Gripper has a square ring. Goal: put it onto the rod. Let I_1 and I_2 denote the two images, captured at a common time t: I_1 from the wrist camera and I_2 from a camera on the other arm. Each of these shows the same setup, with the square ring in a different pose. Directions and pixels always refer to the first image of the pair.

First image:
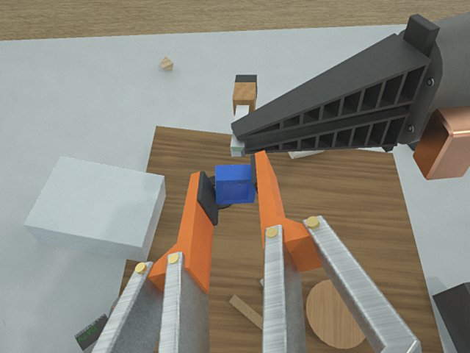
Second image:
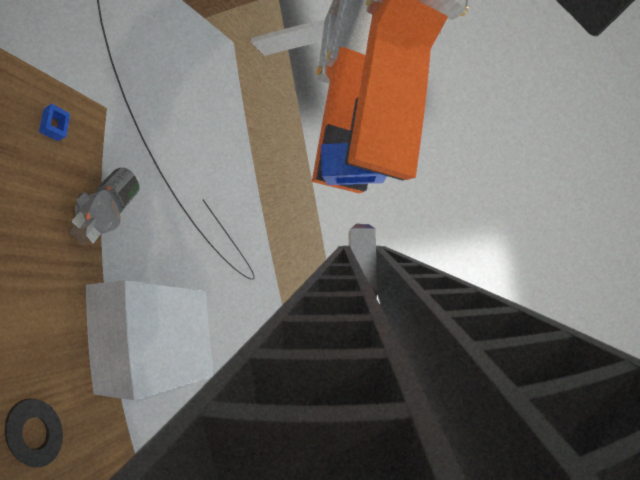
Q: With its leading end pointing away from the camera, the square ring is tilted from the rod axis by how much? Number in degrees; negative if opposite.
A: 0

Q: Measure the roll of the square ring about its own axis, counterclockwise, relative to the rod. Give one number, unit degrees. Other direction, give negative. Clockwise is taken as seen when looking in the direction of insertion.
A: -7
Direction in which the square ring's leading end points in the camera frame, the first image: [-0.08, -0.78, 0.63]
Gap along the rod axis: 15 mm

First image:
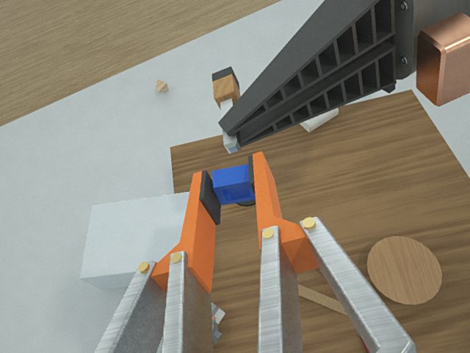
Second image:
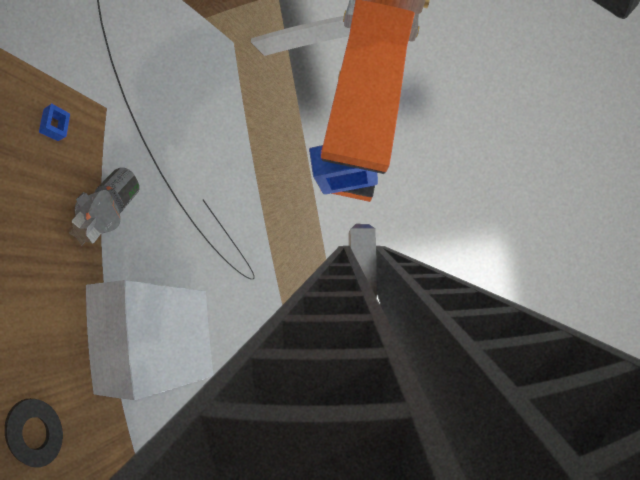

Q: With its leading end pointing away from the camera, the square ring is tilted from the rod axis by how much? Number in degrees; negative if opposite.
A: -8

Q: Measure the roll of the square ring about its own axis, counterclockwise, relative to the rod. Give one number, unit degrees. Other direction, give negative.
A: -10
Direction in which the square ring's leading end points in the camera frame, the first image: [-0.11, -0.85, 0.51]
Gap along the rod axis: 15 mm

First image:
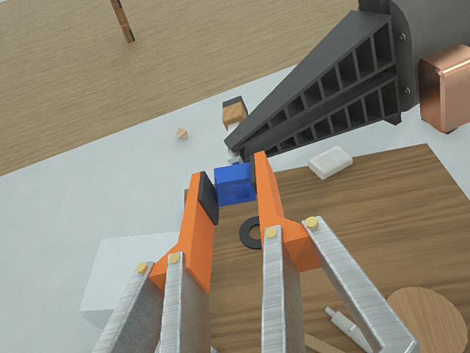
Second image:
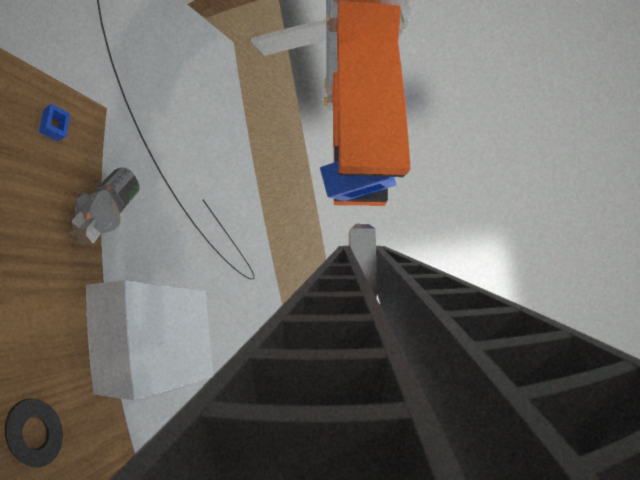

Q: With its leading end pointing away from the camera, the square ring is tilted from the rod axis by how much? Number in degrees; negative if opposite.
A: -11

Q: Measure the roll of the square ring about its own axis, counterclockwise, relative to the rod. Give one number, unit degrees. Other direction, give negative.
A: -21
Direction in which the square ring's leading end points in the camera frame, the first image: [-0.21, -0.76, 0.62]
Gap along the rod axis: 12 mm

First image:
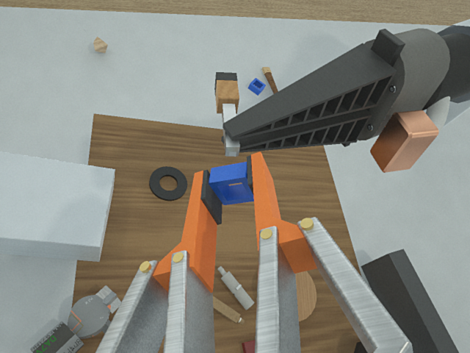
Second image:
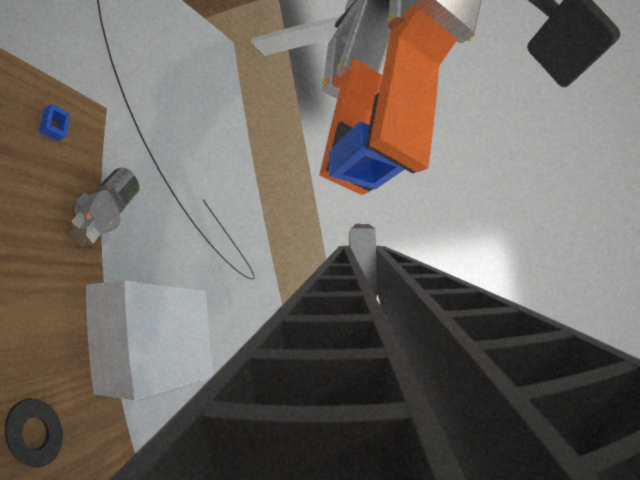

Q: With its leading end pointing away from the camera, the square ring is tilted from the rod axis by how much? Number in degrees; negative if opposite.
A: 2

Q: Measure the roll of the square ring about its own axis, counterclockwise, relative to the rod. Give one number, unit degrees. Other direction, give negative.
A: 28
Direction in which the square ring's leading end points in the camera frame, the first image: [0.10, -0.78, 0.61]
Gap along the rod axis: 18 mm

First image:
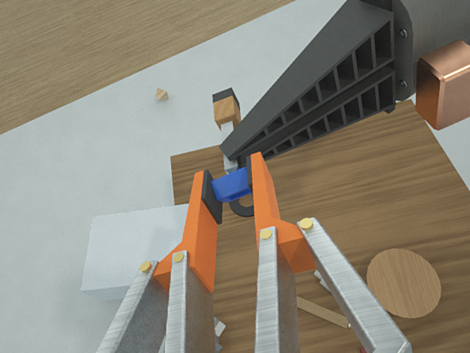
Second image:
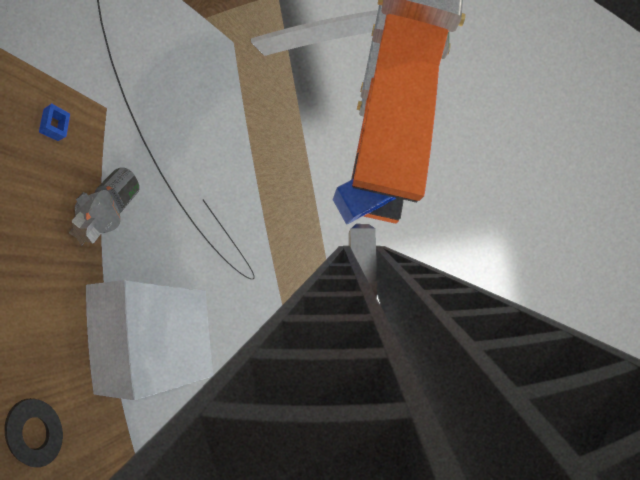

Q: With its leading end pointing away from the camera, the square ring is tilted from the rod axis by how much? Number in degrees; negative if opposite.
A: -26

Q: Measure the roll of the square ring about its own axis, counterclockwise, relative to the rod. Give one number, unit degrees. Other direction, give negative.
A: 0
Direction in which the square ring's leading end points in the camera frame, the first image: [-0.33, -0.92, 0.22]
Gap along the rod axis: 6 mm
